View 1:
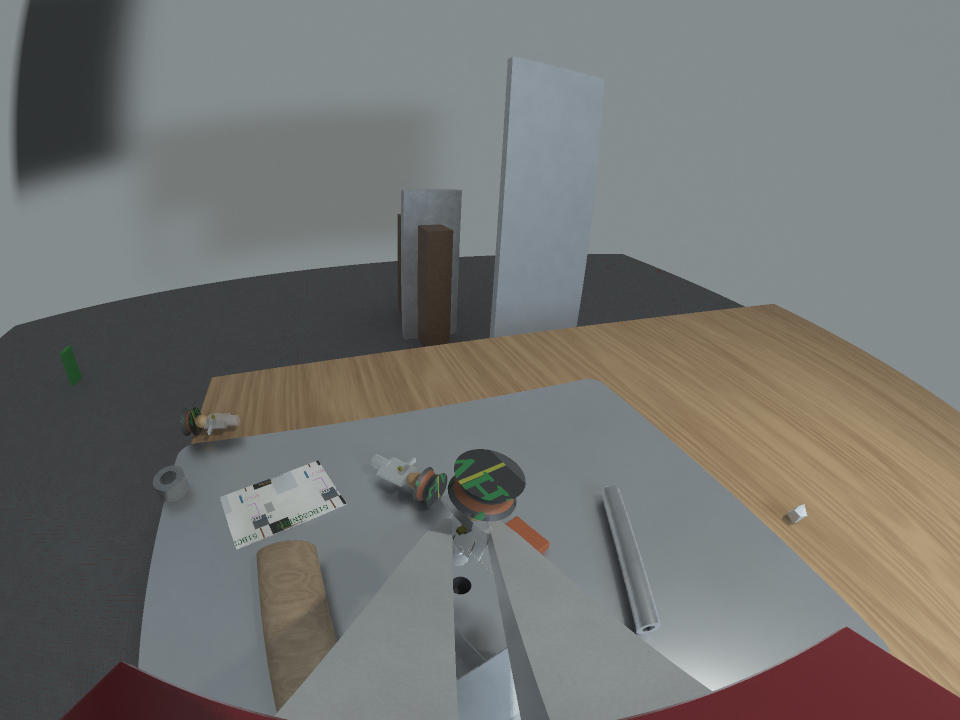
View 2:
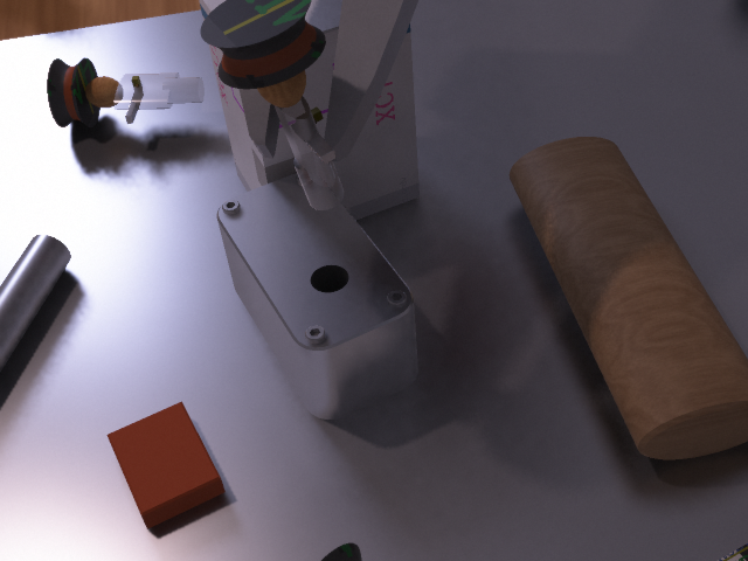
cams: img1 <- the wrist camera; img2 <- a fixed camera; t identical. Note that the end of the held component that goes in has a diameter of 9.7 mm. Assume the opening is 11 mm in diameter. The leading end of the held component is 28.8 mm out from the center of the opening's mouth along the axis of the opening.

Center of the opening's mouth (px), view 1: [460, 585]
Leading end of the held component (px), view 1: [457, 557]
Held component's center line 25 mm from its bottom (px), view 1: [470, 525]
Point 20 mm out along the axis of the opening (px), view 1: [461, 565]
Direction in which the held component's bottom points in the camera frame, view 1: [-0.25, 0.86, 0.44]
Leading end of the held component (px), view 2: [327, 198]
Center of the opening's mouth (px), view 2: [329, 278]
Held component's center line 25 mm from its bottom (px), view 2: [297, 122]
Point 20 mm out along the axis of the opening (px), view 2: [321, 226]
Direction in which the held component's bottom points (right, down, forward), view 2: [0.26, 0.70, 0.67]
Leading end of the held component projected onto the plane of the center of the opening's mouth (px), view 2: [338, 275]
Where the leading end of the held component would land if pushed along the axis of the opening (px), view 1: [456, 588]
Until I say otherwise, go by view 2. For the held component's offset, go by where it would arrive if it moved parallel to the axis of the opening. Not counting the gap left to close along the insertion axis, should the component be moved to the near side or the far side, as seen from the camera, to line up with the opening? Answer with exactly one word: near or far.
near
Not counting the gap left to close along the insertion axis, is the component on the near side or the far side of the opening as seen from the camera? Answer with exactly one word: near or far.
far
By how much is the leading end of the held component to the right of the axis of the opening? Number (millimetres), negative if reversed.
3
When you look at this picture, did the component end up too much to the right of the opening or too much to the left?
right
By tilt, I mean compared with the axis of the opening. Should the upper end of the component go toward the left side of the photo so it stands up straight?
No
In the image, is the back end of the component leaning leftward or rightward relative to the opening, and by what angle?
Leftward, 11°
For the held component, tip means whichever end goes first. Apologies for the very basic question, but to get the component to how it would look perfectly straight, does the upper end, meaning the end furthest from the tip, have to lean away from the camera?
No
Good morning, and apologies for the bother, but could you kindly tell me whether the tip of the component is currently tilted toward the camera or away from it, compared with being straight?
Toward
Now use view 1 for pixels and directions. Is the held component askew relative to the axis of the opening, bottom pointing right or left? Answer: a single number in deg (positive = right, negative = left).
-11
